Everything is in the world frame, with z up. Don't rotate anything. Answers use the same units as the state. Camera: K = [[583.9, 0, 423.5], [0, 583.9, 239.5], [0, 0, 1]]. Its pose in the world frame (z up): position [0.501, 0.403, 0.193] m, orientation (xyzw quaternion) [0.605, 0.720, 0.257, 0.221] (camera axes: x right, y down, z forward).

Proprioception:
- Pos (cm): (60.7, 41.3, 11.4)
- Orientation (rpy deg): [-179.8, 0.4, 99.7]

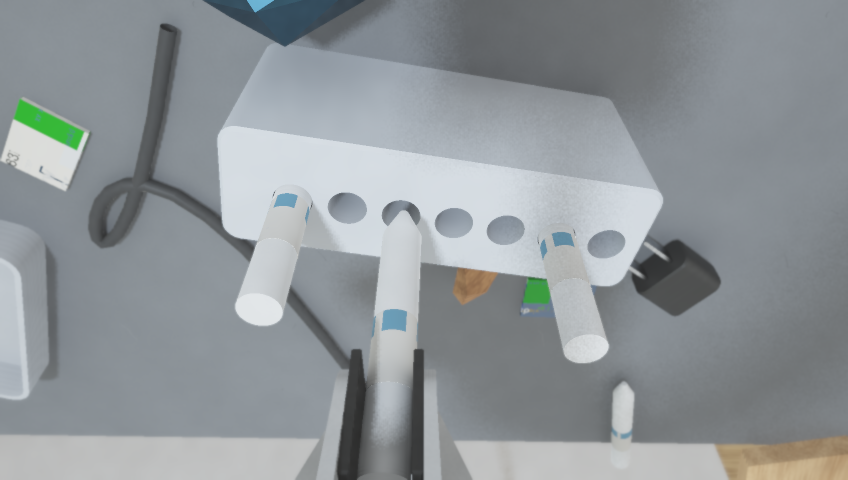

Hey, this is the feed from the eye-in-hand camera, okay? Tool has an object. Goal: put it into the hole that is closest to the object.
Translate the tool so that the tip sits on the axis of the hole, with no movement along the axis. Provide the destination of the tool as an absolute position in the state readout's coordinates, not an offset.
(60.9, 41.2, 11.4)
